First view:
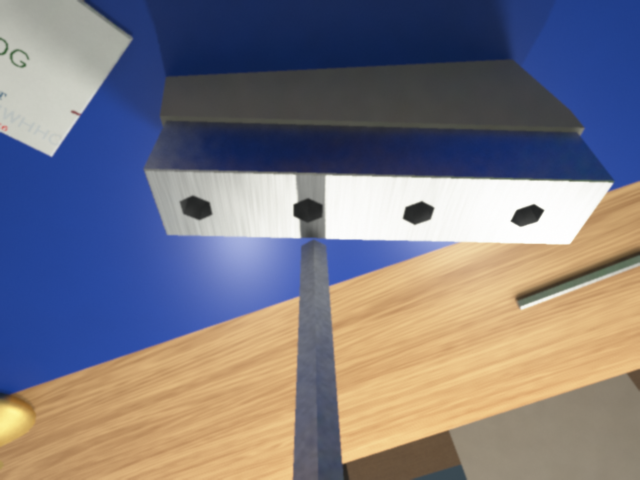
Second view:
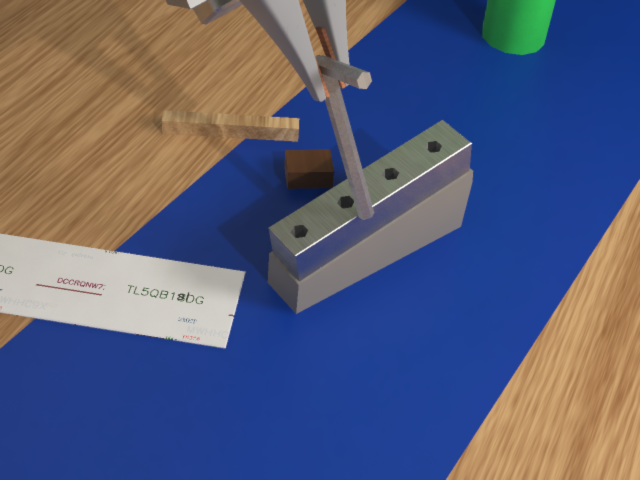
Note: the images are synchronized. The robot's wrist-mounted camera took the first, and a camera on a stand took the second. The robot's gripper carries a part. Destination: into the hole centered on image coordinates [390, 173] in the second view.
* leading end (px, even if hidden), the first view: (313, 250)
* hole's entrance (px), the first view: (418, 213)
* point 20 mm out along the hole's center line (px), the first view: (432, 273)
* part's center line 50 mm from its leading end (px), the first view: (316, 392)
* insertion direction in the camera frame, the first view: [0.00, -0.74, 0.68]
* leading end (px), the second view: (366, 215)
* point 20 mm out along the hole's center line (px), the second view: (390, 146)
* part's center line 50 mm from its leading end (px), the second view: (342, 129)
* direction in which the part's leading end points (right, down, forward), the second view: [0.25, 0.78, 0.57]
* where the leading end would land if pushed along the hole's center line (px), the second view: (366, 217)
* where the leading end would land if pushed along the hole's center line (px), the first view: (313, 247)
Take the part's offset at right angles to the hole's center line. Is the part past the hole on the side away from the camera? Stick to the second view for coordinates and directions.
No
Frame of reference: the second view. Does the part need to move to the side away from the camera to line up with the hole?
Yes
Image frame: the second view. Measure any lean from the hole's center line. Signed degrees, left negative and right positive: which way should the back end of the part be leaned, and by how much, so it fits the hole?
+11.0°
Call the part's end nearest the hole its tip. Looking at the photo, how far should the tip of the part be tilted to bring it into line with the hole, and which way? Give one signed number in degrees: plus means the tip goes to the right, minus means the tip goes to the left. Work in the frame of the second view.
-11.0°
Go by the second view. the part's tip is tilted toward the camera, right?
yes
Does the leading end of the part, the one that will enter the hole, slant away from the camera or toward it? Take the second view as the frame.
toward
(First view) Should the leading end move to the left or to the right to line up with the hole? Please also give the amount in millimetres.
right, 29.2 mm
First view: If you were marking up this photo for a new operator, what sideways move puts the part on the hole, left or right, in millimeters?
Right, 29.2 mm
